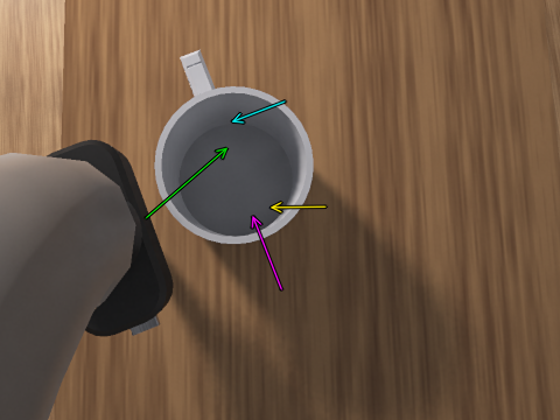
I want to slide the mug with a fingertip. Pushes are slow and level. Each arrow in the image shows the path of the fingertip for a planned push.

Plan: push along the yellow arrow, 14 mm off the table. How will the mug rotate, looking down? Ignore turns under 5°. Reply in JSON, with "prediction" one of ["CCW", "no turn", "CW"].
{"prediction": "CW"}
